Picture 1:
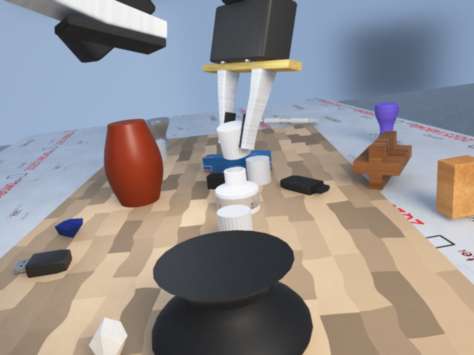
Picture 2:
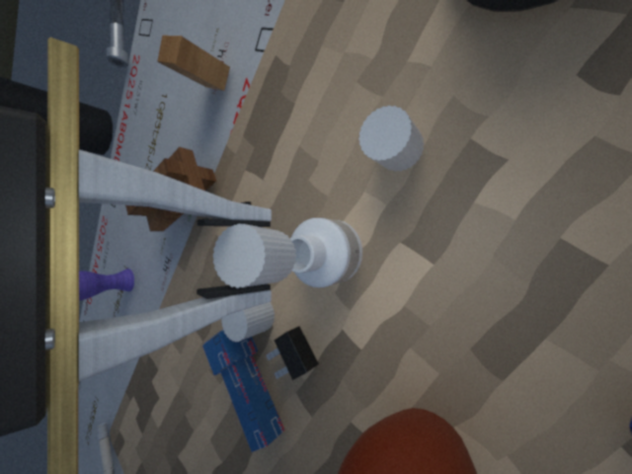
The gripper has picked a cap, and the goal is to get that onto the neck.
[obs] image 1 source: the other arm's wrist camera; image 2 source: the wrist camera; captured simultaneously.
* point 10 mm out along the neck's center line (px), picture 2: (284, 255)
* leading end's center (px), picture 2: (272, 256)

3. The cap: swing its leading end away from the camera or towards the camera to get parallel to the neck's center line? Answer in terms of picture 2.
towards
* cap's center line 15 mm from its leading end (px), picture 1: (233, 136)
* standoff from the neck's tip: 12.9 mm
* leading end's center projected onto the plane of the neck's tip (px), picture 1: (238, 168)
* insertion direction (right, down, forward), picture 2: [0.54, 0.00, 0.84]
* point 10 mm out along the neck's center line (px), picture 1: (233, 158)
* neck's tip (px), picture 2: (297, 254)

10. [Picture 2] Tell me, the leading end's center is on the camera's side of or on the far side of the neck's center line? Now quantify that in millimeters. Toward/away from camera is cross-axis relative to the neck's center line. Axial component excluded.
4.4 mm to the far side

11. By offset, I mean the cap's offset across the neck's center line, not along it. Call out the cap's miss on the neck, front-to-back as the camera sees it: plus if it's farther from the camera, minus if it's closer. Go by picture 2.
+4.4 mm
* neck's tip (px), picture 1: (234, 169)

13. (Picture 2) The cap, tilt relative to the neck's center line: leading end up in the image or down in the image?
down
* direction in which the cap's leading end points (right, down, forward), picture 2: [0.38, 0.08, 0.92]
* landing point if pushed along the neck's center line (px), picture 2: (290, 254)
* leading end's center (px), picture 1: (237, 153)

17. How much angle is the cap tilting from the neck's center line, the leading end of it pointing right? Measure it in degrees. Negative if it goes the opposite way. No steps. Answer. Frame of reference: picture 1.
6.2

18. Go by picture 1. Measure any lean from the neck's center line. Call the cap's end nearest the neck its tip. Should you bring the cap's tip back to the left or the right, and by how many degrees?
The left, 6.2°

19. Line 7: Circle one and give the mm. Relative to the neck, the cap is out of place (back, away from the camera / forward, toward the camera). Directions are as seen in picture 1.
Back, away from the camera, 2.6 mm

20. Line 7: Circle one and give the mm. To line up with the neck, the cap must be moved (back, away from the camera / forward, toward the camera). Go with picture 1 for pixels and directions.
Forward, toward the camera, 2.6 mm
